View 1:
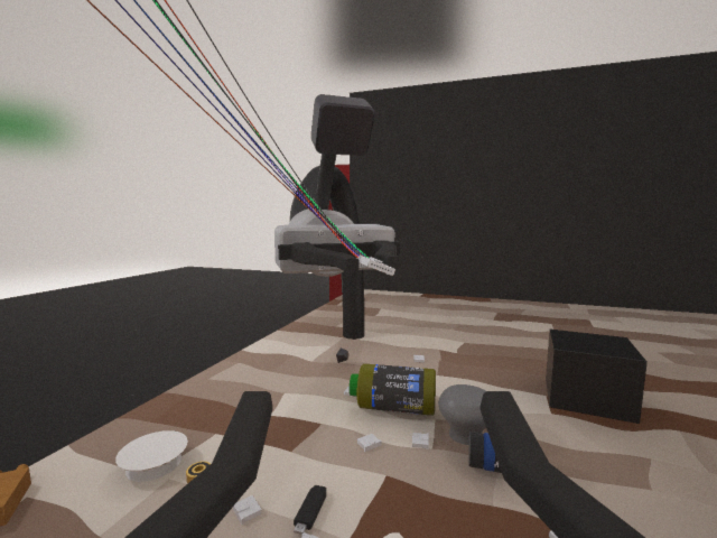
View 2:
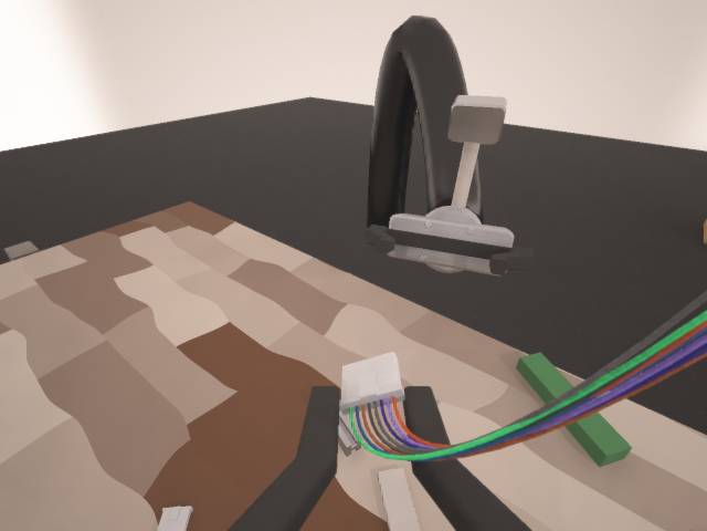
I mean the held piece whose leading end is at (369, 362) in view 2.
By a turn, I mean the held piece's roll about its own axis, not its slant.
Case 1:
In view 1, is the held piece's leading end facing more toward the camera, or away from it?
toward

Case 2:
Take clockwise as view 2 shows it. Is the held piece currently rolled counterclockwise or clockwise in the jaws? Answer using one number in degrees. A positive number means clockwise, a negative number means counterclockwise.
-22

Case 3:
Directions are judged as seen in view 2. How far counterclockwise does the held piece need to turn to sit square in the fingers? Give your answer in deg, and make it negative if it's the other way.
-22

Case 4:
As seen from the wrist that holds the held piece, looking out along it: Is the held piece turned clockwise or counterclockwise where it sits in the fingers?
counterclockwise

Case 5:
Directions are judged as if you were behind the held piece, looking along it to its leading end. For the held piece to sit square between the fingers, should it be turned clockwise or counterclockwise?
clockwise
